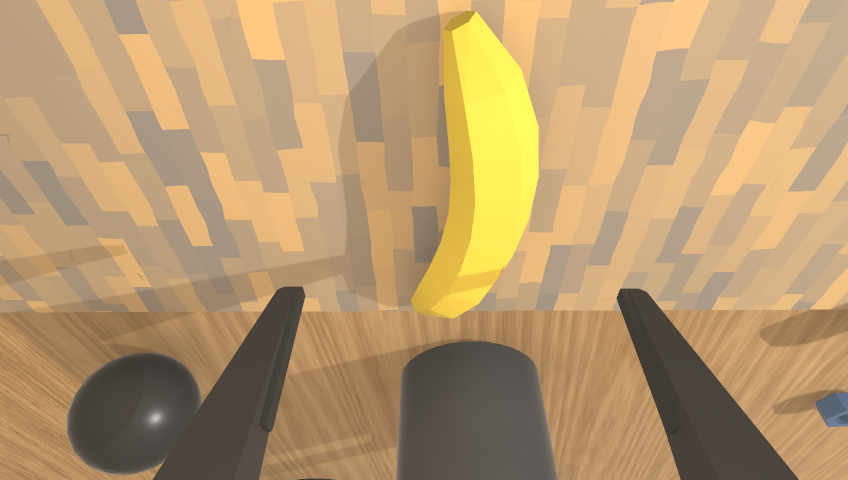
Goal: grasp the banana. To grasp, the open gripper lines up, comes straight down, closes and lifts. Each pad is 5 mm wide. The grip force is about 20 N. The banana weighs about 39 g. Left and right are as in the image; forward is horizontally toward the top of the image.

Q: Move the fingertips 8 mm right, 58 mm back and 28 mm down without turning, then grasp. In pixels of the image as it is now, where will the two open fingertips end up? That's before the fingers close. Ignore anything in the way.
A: [360, 329] and [578, 331]

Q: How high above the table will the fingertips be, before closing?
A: 12 mm

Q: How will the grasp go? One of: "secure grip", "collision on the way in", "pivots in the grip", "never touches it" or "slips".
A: never touches it

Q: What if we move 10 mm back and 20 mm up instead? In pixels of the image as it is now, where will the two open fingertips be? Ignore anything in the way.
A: [297, 367] and [628, 369]

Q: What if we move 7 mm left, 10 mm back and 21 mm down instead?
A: [302, 262] and [571, 263]

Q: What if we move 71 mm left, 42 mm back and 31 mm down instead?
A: [162, 297] and [389, 298]
